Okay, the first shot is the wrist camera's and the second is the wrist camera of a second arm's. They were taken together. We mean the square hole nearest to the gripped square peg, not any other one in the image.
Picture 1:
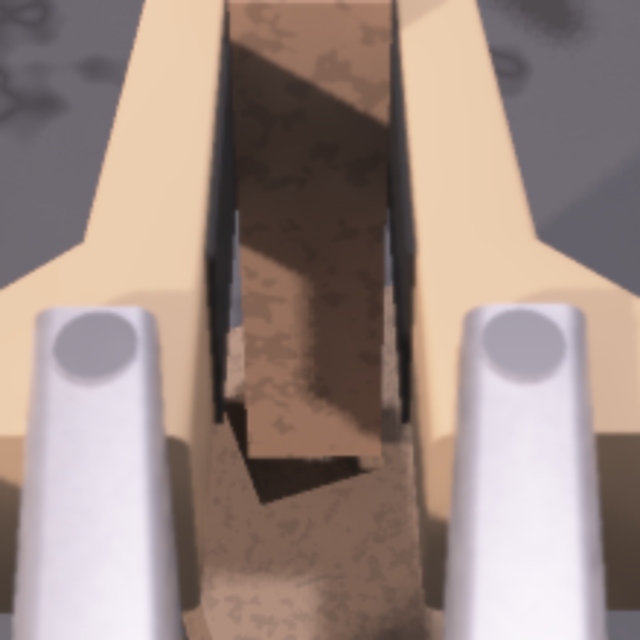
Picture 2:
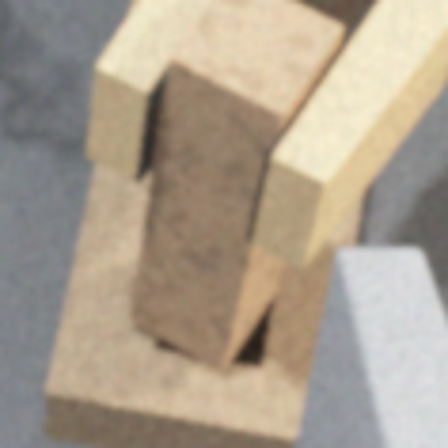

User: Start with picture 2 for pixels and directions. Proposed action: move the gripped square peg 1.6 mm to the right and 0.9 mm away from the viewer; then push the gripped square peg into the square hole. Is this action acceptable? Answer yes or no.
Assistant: No. Twist the gripped square peg 20° anticlockwise, as seen from its top. Then make that move, and push it straight in.
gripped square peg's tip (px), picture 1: [314, 401]
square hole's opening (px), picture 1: [301, 432]
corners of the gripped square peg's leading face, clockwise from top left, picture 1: [253, 351], [375, 350], [380, 456], [248, 456]
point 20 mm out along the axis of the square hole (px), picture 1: [305, 272]
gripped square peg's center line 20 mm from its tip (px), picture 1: [312, 241]
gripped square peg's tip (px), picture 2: [202, 306]
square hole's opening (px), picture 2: [216, 312]
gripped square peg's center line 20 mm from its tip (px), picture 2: [222, 209]
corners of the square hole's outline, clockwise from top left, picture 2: [171, 257], [278, 276], [262, 369], [153, 349]
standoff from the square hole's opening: 2.4 mm
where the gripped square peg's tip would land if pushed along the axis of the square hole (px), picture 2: [200, 317]
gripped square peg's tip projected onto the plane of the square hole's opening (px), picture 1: [313, 419]
